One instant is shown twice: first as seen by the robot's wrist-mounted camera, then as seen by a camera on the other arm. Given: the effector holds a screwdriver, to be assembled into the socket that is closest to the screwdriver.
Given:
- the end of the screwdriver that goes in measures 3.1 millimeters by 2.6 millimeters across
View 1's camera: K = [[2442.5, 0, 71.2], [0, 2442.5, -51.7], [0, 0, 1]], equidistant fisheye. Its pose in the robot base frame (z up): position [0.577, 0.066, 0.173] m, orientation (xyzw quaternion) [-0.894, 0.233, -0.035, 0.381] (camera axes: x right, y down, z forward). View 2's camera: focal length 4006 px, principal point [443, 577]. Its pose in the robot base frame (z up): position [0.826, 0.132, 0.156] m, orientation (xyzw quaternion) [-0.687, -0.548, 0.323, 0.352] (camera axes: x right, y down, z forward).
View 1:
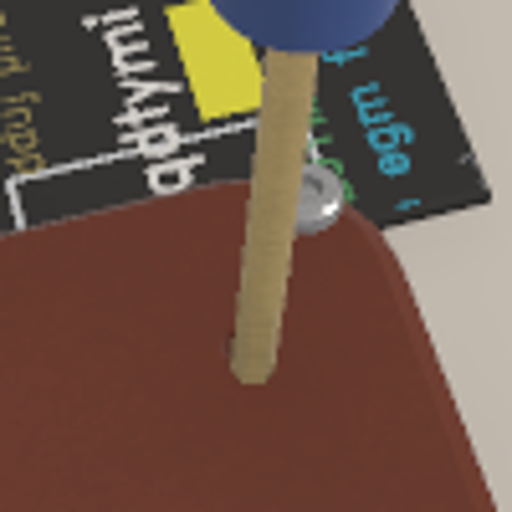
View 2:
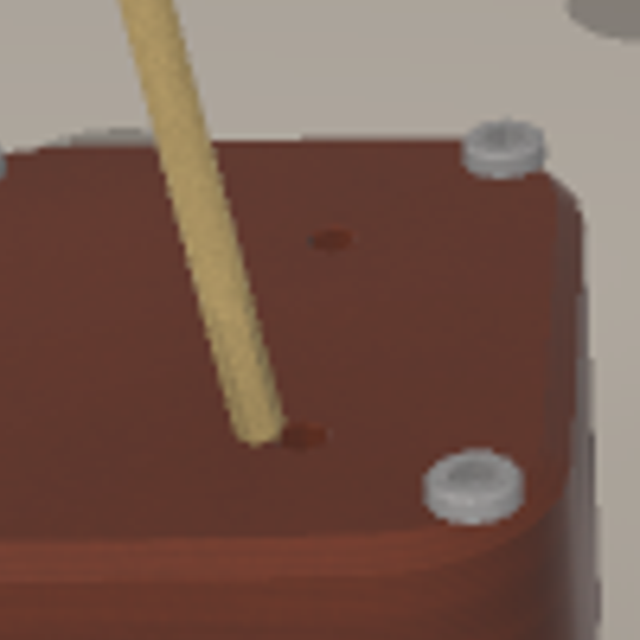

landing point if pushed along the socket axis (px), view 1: [252, 371]

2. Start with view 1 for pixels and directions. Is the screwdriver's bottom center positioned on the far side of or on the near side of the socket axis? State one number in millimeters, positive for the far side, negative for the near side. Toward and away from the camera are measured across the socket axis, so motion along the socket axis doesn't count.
-2.4

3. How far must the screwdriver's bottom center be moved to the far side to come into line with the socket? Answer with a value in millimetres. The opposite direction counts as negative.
2.4
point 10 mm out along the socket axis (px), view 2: [288, 291]

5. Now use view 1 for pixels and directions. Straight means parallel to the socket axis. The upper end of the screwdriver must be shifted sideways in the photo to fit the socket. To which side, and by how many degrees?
Left, 6°

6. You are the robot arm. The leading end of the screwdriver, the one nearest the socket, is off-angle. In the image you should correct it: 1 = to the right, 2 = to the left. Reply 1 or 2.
1

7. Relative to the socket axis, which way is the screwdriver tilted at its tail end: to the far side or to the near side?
near side

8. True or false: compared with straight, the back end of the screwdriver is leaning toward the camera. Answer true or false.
true
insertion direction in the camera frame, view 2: [0.06, 0.84, 0.54]
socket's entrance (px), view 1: [243, 344]

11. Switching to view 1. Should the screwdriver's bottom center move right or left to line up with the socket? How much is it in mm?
left, 0.5 mm
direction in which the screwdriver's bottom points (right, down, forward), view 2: [0.19, 0.78, 0.60]

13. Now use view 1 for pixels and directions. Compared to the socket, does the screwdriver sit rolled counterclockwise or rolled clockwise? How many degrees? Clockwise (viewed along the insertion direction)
Hard to tell from this view: probably between 17 degrees clockwise and 14 degrees counterclockwise. I'd look again from closer, or from another side.
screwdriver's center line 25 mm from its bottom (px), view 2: [167, 80]
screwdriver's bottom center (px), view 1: [252, 368]
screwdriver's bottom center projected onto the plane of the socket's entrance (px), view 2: [261, 436]
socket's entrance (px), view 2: [301, 435]
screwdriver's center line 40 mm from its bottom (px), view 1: [295, 24]
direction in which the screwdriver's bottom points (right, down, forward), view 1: [0.00, 0.63, 0.78]
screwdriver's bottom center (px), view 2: [260, 431]
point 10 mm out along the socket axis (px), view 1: [234, 259]

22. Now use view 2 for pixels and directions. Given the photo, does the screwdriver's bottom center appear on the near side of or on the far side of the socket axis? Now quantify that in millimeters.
far side, 0.3 mm

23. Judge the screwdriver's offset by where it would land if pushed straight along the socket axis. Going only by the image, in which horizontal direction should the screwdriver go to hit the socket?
Rightward

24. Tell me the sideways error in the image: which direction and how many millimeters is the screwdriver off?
Left, 2.4 mm
